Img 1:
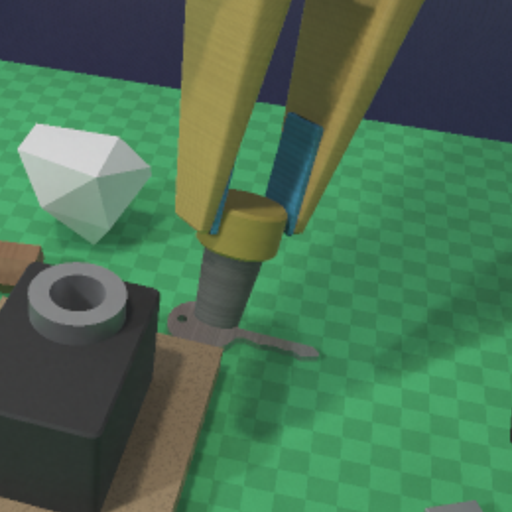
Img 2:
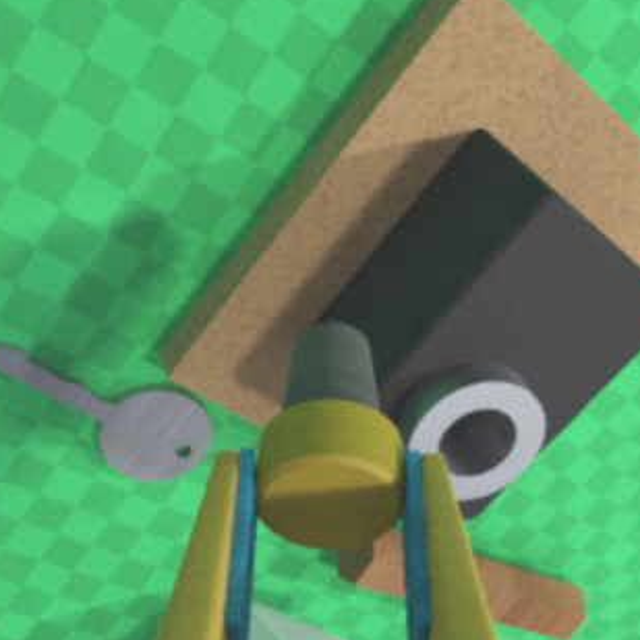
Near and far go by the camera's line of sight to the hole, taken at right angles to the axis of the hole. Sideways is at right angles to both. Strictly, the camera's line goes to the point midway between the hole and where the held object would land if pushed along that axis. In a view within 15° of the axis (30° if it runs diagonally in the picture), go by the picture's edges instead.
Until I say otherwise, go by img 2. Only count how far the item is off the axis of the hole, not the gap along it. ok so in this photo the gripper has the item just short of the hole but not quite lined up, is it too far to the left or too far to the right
too far to the left
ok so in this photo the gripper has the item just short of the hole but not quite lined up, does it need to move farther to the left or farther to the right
farther to the right
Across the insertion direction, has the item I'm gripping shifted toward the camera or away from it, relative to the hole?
It has shifted toward the camera.
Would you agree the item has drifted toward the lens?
Yes
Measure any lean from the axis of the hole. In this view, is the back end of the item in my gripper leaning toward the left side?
Yes
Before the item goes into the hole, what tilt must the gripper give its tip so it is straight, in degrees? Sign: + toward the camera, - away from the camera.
-4°
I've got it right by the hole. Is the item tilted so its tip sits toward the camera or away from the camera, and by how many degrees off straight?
Tip toward the camera, 4°
